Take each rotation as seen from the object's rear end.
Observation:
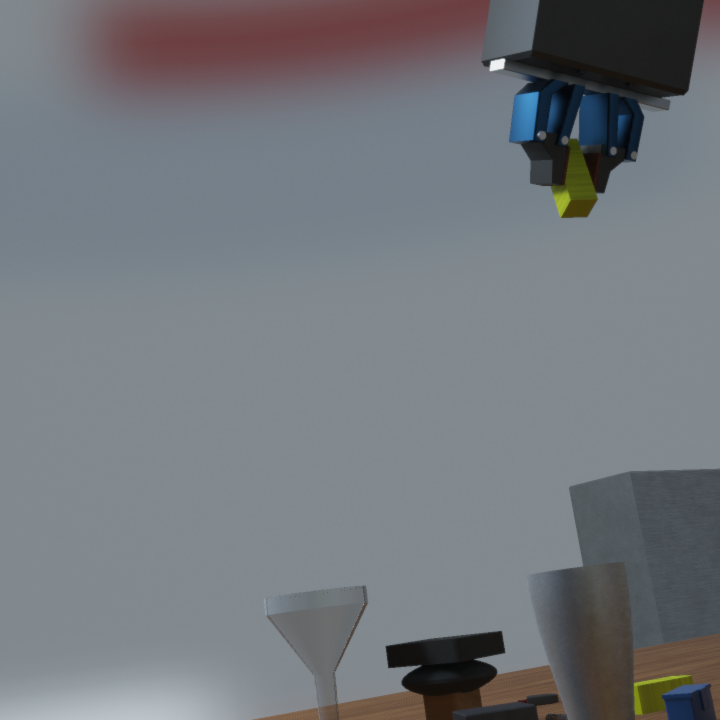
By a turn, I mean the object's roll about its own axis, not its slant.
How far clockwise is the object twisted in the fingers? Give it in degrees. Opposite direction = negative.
+15
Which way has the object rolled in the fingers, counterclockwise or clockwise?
Clockwise
